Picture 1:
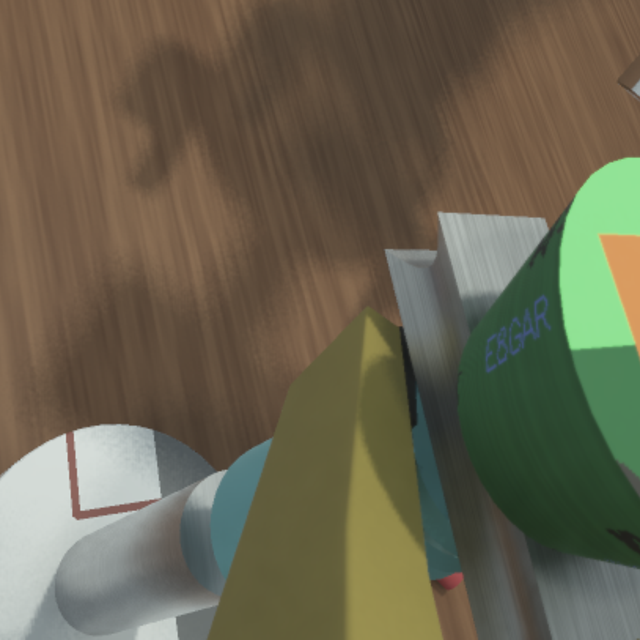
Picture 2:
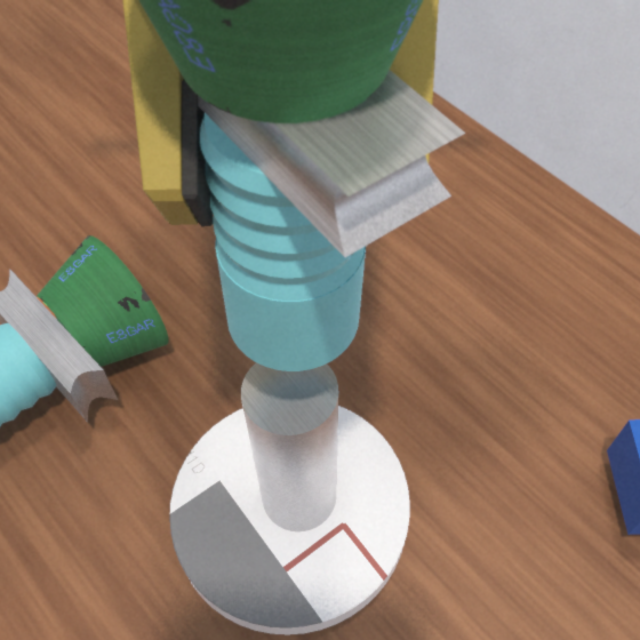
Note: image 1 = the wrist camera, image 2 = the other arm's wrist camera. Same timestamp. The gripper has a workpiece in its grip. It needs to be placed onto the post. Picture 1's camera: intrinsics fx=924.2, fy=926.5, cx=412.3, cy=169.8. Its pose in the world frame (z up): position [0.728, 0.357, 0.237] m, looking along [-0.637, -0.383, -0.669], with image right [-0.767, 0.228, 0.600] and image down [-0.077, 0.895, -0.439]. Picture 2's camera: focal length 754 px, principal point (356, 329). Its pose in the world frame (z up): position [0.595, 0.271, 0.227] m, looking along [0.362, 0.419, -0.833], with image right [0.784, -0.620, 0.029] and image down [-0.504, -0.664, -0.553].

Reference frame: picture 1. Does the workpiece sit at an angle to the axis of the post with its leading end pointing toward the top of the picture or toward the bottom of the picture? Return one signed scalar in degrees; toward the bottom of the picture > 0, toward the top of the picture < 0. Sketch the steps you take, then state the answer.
Leading end at (286, 526)
50 mm back along its center line: (480, 450)
If it were straight, that would be at (486, 454)
The difference has a component of 6.0 px toward the top of the picture
At about 8.29 px/mm, that's 6.0 / 8.29 = 0.7 mm
Its back end leans asin(0.7 / 50) = 1° that way, so its leading end points toward the bottom of the picture
Final answer: 1
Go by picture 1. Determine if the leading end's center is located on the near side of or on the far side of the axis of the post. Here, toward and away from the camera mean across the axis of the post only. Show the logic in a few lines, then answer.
Picture 1: leading end at (286, 526), post at (236, 531)
Picture 2: leading end at (293, 315), post at (289, 391)
Let g be the gap along the axis, d the offset away from picture 1's camera, and s the offset downward in picture 1
s ≈ 2.0 mm
In picture 1 it looks 7.7 mm out along the axis: 0.48 g + 0.88 d - 0.01 s = 7.7
In picture 2 it looks 15.4 mm out along the axis: 0.49 g - 0.55 d + 0.68 s = 15.4
Solving: g = 23.9 mm, d = -4.3 mm
Final answer: Near side
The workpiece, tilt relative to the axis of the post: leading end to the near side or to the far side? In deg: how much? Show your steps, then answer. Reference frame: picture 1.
If it were straight, the workpiece would be seen about 32° from end-on
It's seen about 31° from end-on
Its back end leans 32 - 31 = 1° to the near side, so its leading end points to the far side
Final answer: Far side, 1 degree
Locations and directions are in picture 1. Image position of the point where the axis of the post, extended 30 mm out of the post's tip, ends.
(323, 498)
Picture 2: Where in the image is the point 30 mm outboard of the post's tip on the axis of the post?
(283, 317)
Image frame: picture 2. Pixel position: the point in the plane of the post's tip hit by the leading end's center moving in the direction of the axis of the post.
(297, 374)
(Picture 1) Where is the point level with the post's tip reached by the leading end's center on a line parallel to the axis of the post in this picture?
(218, 550)
